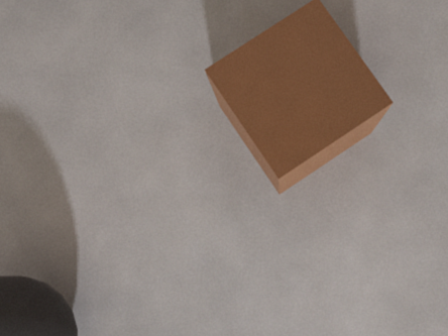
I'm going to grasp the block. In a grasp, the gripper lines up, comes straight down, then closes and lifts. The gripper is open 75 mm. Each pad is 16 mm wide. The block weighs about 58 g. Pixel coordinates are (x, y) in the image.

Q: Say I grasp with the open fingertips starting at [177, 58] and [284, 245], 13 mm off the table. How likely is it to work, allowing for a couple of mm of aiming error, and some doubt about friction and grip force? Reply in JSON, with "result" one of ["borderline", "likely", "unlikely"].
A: {"result": "borderline"}
